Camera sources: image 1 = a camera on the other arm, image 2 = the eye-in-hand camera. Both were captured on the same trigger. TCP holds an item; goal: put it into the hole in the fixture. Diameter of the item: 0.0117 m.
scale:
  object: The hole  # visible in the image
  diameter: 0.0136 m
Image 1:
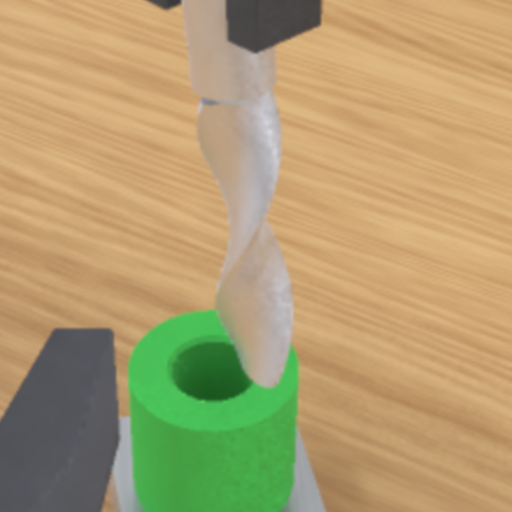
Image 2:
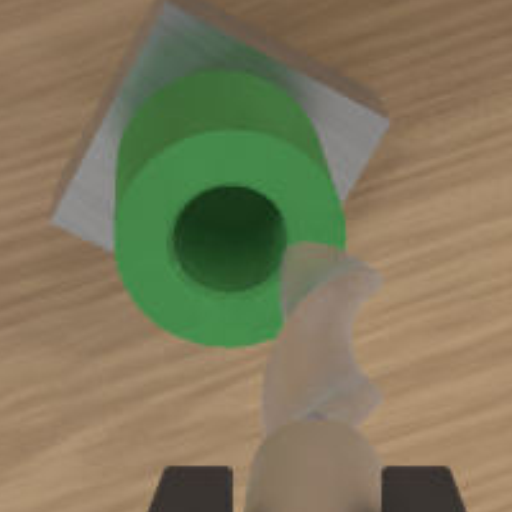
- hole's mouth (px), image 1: [213, 367]
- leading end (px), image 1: [259, 365]
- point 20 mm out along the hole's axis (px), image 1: [213, 273]
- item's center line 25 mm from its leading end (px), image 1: [247, 228]
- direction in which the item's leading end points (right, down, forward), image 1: [0.04, 0.84, 0.54]
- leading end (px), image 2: [331, 268]
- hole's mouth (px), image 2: [230, 241]
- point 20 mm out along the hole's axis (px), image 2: [241, 309]
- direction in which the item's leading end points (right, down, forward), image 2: [0.04, -0.41, 0.91]
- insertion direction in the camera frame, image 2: [-0.10, -0.41, 0.91]
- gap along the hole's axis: 8.9 mm
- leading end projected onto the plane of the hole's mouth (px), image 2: [323, 241]
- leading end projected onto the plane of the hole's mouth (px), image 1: [258, 405]
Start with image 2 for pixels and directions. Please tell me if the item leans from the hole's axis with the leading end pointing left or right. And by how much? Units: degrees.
8° right
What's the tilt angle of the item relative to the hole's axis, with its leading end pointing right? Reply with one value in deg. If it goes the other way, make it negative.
8
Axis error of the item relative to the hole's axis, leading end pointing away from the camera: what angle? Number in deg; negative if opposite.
2
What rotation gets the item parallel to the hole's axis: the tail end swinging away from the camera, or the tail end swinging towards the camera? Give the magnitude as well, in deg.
2° away
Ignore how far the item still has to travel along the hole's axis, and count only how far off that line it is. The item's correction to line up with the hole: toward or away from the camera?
Toward
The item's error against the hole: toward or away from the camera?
Away
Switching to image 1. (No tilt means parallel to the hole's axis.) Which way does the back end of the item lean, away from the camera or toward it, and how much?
Away from the camera, 6 degrees.
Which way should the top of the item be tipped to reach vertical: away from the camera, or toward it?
toward
